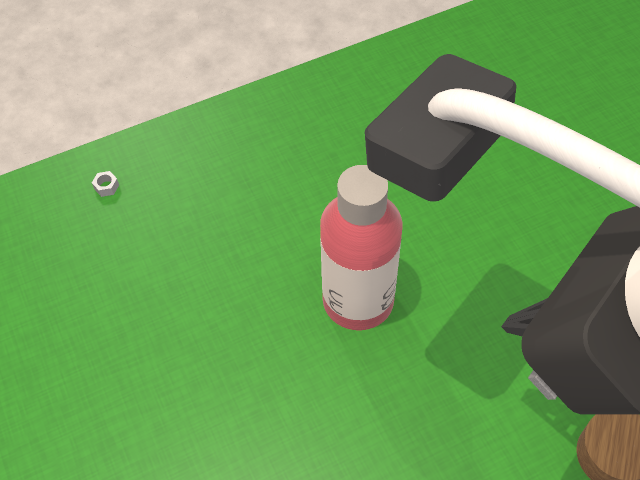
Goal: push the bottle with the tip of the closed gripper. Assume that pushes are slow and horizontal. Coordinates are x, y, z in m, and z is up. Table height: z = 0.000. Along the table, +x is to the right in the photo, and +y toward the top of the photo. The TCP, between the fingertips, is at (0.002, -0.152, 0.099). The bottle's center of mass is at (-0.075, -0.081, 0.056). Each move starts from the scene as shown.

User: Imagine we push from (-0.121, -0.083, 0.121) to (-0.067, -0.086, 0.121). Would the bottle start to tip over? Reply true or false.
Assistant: true

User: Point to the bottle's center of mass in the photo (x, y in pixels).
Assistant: (360, 255)

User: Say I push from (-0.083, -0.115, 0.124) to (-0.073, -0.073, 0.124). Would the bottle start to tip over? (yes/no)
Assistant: yes

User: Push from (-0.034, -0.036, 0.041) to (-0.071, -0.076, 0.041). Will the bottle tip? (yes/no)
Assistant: no

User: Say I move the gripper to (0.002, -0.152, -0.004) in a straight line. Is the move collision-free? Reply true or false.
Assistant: false
